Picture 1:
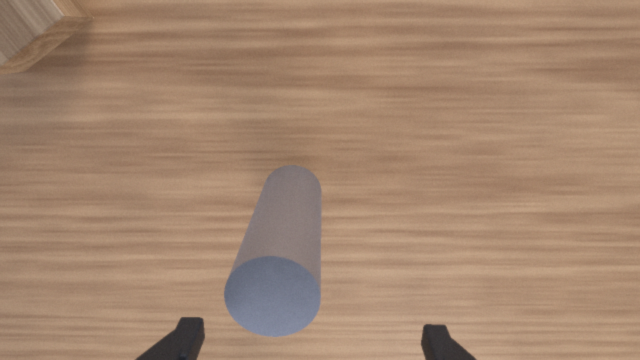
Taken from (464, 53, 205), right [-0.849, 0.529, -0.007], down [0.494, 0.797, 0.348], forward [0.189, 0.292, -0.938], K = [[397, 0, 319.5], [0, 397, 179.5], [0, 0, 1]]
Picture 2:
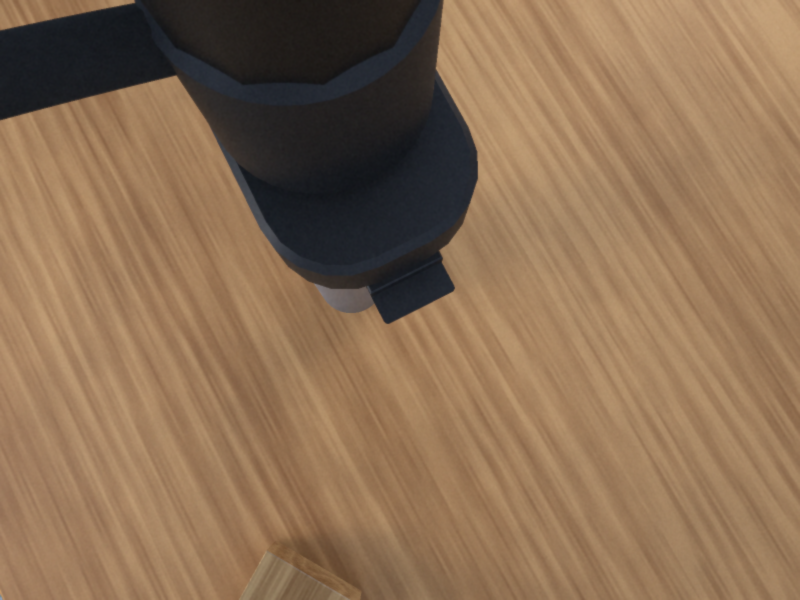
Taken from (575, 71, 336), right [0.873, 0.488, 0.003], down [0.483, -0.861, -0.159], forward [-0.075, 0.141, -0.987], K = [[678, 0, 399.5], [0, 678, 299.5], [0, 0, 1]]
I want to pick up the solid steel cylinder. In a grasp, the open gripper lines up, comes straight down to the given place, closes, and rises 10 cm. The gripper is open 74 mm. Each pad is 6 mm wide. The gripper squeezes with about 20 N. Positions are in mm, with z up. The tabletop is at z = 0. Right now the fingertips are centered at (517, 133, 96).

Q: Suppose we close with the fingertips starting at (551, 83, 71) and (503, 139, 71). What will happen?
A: It's held firmly, and lifts cleanly.
